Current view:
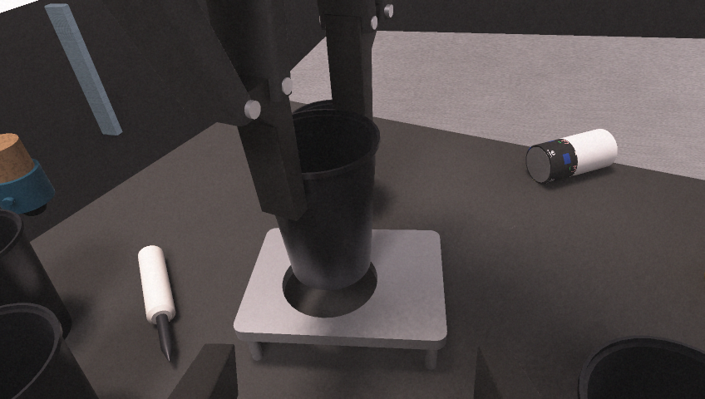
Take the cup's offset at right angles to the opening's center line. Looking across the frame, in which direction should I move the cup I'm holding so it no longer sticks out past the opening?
To the left.
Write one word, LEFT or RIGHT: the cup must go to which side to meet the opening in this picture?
LEFT
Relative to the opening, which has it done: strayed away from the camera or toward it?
away
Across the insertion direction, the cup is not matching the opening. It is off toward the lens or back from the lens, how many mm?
Back from the lens, 2.0 mm.
